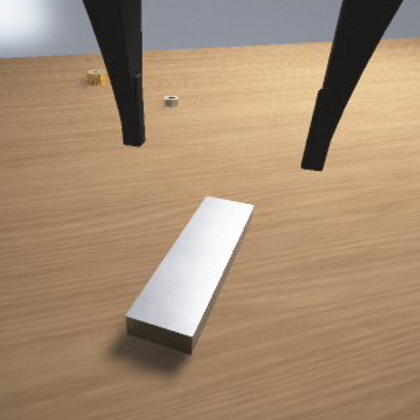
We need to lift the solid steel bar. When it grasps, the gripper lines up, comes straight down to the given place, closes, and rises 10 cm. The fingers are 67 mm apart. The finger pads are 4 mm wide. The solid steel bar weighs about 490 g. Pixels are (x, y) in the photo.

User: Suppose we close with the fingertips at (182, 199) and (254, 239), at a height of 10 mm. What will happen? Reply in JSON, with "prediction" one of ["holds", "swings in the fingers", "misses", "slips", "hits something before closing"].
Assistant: {"prediction": "swings in the fingers"}
